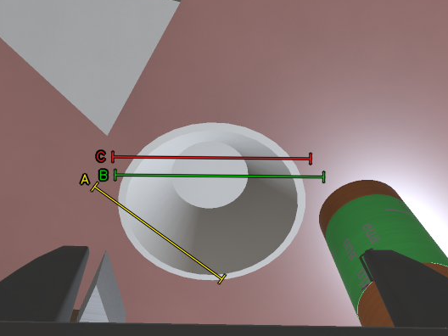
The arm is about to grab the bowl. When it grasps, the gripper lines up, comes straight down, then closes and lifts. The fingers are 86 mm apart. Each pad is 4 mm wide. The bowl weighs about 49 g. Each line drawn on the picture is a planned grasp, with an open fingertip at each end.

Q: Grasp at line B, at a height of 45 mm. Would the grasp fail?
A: Yes.
